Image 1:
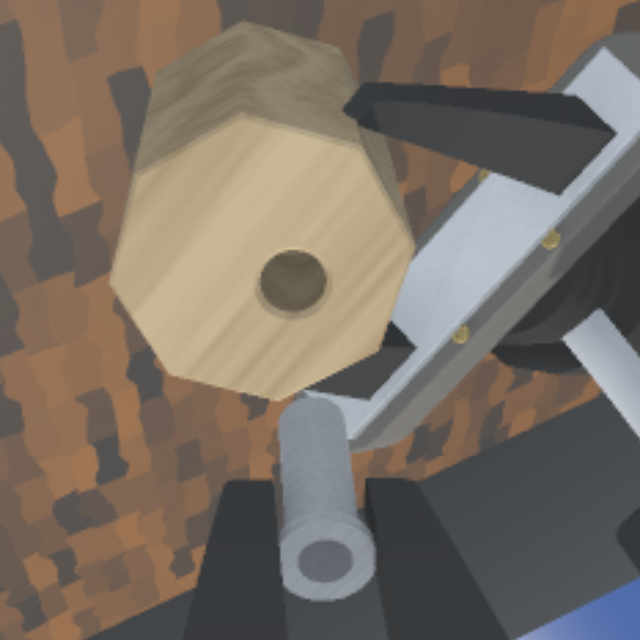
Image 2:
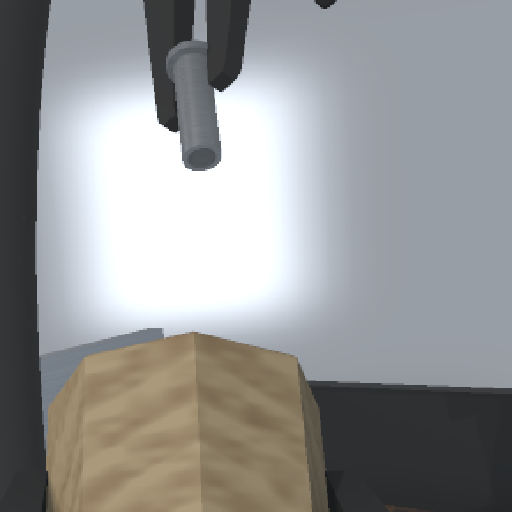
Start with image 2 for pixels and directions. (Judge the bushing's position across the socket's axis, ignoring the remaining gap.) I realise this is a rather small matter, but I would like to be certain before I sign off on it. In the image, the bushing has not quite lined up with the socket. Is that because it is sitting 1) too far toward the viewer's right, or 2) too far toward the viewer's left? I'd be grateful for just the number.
1
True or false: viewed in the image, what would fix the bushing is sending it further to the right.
False
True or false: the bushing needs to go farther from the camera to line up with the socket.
False
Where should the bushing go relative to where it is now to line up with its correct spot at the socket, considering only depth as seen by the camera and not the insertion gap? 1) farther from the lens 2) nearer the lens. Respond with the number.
2
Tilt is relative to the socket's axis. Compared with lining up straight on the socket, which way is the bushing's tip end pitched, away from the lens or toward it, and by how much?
Away from the lens, 4.0°
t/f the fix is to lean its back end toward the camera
false
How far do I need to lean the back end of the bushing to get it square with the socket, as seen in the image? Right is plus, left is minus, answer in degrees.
2.7°
